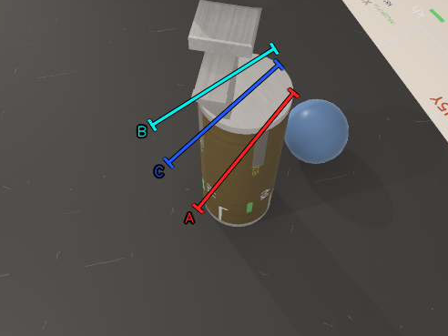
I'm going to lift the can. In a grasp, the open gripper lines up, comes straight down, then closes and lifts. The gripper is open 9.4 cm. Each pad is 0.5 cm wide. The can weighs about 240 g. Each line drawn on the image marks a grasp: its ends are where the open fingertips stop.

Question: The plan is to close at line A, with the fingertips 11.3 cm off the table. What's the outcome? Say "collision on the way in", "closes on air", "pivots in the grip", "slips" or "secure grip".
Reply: slips
